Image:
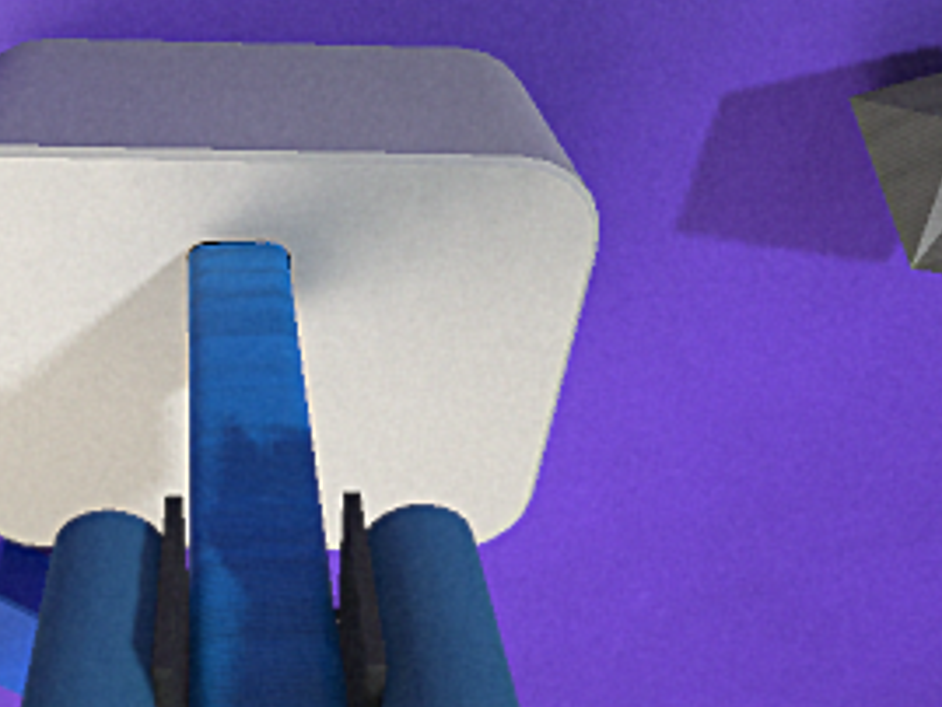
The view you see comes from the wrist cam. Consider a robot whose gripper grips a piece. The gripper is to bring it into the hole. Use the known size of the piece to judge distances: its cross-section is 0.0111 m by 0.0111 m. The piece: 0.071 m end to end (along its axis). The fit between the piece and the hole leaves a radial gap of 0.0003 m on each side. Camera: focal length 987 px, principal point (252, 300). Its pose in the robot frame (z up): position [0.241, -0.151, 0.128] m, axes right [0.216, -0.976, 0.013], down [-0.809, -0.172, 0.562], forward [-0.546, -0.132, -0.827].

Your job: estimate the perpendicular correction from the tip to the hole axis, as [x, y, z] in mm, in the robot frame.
[-0.9, -0.2, 0.0]

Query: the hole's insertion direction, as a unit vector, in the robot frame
[0.00, 0.00, -1.00]

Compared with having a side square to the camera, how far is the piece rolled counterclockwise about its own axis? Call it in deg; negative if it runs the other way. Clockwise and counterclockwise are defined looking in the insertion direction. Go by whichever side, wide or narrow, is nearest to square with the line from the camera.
-2

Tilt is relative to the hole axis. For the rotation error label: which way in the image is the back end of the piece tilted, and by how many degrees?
Right, 2°

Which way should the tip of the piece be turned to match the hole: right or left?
Right

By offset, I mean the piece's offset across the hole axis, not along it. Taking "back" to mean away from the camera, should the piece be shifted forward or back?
back

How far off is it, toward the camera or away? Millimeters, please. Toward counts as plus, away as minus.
+0.9 mm

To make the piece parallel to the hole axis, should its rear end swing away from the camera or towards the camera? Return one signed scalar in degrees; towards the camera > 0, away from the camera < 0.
5

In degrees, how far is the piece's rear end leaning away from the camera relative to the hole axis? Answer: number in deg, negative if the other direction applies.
5

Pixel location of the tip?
(238, 283)

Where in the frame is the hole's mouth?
(238, 286)

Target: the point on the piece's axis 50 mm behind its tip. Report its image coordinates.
(266, 699)

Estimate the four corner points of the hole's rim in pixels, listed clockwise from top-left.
(186, 241), (292, 243), (287, 328), (187, 327)

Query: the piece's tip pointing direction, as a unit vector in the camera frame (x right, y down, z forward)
[-0.05, -0.63, 0.78]

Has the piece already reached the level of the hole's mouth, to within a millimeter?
Yes

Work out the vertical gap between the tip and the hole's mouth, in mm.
0.7 mm

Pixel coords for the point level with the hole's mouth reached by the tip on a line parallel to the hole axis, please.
(238, 279)
